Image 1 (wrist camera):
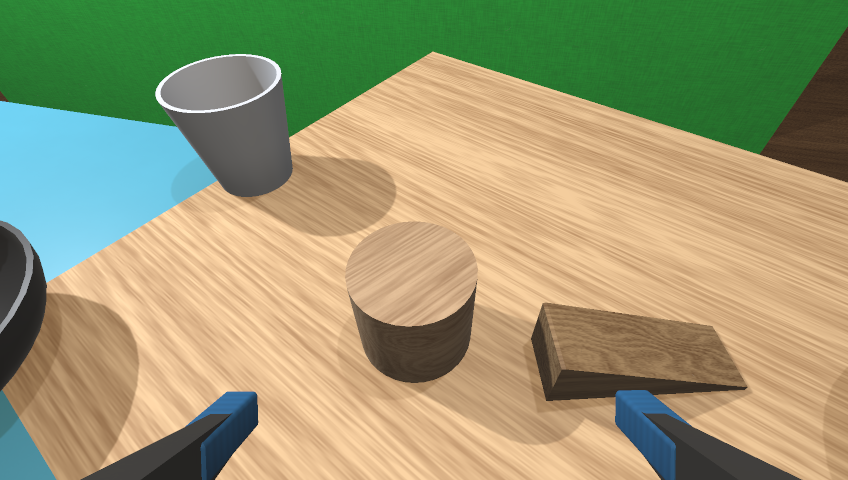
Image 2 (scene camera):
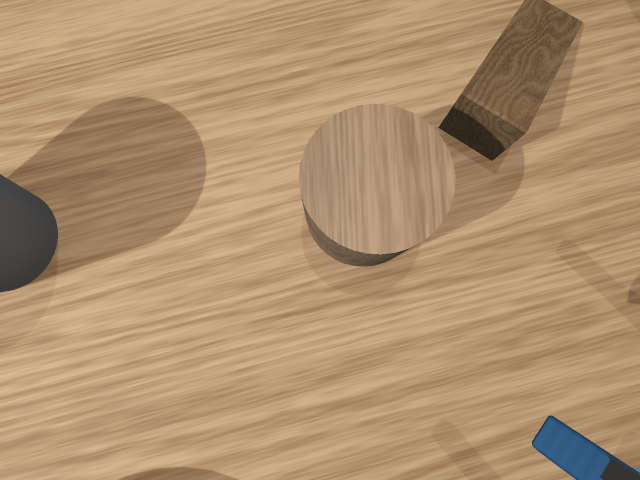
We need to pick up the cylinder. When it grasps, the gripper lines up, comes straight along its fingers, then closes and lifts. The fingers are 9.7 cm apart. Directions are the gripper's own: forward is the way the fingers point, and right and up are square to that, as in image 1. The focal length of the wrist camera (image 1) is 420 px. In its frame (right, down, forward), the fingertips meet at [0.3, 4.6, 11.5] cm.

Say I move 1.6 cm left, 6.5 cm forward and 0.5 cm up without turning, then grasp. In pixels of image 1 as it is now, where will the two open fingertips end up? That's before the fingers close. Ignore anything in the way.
[282, 329] and [509, 328]

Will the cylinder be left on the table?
Yes

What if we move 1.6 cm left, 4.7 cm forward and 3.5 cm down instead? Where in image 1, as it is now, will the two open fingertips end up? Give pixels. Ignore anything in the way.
[270, 441] and [520, 441]

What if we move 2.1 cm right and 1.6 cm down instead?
[336, 465] and [692, 465]
